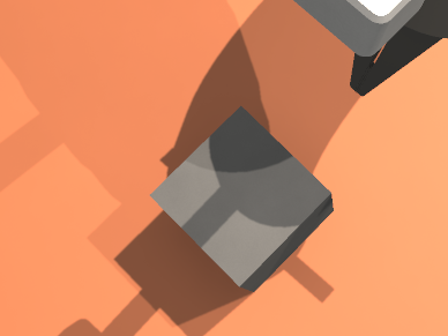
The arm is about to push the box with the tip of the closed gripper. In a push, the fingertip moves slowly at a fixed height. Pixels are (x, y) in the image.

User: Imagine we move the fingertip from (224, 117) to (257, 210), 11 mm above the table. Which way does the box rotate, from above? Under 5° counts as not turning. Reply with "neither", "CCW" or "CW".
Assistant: CW
